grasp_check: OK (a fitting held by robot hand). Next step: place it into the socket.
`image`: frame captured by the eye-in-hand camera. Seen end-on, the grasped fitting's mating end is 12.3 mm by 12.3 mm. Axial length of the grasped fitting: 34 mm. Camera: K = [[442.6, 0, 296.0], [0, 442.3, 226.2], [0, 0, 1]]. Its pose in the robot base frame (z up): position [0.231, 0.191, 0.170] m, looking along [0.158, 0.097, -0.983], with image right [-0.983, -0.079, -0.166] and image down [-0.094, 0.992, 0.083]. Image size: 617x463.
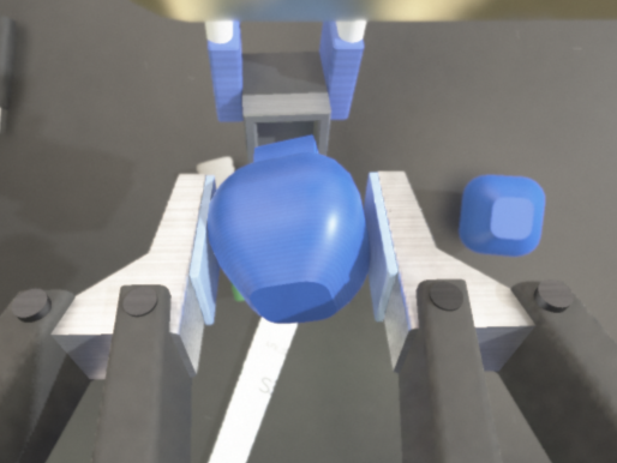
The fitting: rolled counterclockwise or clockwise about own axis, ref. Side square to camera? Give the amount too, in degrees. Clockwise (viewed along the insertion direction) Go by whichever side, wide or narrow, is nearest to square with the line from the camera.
counterclockwise, 14 degrees

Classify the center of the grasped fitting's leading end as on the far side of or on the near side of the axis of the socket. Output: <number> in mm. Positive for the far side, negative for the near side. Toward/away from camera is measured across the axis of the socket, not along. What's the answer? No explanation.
-6.3

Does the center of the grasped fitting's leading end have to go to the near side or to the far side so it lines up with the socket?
far side

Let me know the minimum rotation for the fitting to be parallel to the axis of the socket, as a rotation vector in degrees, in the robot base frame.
[-2, -3, 2]

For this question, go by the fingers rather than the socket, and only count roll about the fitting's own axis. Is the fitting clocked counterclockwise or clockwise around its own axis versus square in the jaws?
counterclockwise

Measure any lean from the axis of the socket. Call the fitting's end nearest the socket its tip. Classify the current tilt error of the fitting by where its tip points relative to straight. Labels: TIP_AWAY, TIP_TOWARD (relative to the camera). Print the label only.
TIP_AWAY

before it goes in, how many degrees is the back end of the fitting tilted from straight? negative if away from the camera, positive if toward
+2°

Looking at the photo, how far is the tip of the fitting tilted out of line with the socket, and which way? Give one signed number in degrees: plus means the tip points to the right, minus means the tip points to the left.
4°

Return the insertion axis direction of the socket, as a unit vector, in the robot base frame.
[0.25, -0.74, -0.62]

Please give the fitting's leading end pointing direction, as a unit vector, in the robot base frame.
[0.19, -0.72, -0.66]

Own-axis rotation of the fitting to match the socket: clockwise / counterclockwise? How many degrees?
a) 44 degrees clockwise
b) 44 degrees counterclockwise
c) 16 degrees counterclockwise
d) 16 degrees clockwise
d

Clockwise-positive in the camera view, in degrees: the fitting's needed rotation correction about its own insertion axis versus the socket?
16°
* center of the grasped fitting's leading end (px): (291, 161)
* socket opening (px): (287, 146)
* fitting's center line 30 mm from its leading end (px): (293, 283)
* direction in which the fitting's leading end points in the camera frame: [-0.02, -0.79, 0.61]
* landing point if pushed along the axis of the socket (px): (287, 125)
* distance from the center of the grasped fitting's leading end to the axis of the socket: 6.3 mm
